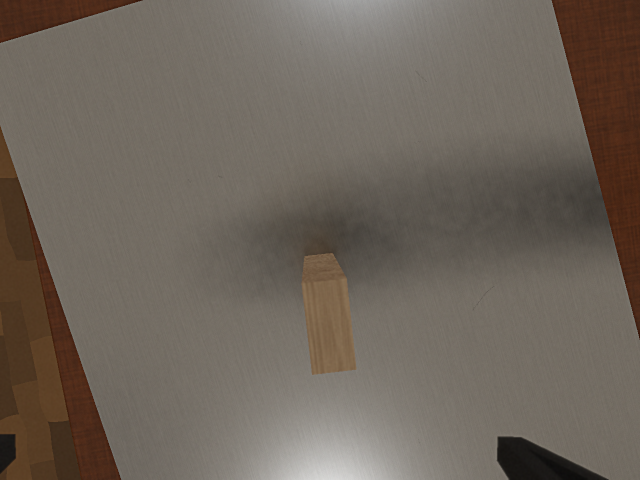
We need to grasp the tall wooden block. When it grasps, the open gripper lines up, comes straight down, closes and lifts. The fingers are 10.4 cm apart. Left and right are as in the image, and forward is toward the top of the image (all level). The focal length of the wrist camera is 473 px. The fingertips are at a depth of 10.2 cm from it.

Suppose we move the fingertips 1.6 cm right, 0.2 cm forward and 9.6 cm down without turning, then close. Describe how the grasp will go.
It's held firmly, and lifts cleanly.

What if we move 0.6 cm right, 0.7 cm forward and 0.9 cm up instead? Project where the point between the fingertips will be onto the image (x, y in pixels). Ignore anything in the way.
(284, 434)

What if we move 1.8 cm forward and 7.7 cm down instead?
(280, 299)

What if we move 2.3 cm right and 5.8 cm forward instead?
(367, 178)

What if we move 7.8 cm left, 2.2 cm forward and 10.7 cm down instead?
(104, 277)

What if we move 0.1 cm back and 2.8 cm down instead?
(270, 399)

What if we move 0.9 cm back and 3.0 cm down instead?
(270, 425)

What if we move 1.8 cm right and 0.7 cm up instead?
(343, 463)
